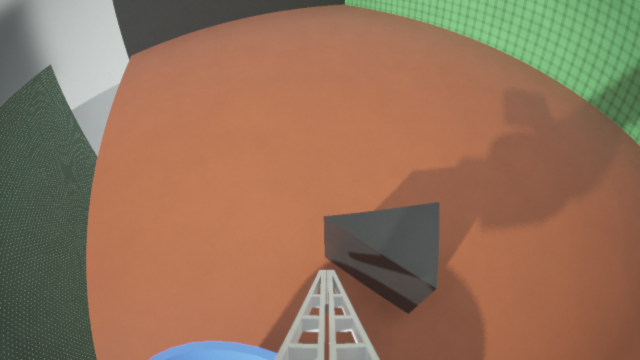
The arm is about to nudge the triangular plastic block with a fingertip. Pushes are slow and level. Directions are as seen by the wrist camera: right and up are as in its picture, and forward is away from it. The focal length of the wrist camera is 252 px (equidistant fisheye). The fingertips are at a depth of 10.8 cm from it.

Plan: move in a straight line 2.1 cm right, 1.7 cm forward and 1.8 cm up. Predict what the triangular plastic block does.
It slides, and turns clockwise by about 30° (seen from above).

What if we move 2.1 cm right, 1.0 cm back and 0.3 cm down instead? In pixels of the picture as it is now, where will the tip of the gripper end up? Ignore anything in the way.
(377, 287)
